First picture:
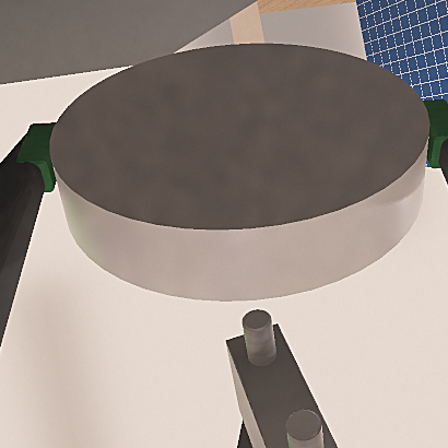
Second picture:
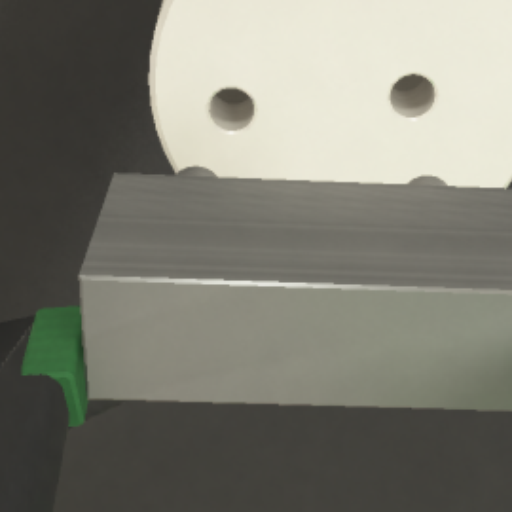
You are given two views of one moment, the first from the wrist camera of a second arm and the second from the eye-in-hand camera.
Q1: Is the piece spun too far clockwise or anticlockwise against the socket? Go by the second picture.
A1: clockwise

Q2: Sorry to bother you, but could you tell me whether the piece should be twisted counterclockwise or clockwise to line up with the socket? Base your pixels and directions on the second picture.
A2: Counterclockwise

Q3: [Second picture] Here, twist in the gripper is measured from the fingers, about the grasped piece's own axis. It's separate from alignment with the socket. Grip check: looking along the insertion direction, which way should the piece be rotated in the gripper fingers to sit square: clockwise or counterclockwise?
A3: Counterclockwise

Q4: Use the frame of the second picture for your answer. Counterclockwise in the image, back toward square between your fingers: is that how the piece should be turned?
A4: Yes

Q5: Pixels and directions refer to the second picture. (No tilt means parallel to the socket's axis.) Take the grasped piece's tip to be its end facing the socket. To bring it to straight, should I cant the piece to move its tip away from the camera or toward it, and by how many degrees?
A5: Tip toward the camera, 3.6°

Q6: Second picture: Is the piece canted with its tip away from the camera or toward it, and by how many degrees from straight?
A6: Tip away from the camera, 3.6°

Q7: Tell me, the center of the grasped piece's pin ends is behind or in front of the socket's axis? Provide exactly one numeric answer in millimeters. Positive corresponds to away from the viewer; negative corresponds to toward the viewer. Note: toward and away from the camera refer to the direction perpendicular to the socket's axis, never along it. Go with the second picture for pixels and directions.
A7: -6.0

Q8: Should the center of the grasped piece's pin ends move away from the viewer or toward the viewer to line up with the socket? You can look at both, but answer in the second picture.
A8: Away

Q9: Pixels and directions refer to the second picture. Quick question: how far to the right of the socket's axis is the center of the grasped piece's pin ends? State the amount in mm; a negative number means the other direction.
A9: -3.4

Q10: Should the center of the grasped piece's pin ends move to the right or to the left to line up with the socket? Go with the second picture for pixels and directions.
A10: Right
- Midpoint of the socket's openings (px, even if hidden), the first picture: (240,196)
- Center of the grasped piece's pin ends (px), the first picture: (277,366)
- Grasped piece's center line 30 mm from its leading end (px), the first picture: (288,437)
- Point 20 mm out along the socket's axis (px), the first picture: (245,264)
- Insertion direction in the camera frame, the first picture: [-0.06, -0.85, -0.52]
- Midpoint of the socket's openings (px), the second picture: (322,104)
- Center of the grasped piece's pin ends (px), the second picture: (311,194)
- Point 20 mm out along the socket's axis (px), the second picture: (326,143)
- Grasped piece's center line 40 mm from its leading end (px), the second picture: (318,311)
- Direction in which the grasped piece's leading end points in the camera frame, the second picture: [-0.03, -0.50, 0.86]
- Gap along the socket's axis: 53.5 mm
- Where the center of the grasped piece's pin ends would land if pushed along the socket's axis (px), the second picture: (302,76)
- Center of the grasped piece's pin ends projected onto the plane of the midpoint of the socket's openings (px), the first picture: (269,201)

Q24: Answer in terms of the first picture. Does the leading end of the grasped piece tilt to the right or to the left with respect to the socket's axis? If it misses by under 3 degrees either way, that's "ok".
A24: Left

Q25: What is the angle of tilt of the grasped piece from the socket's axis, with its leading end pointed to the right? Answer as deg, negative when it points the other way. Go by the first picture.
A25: -3.6
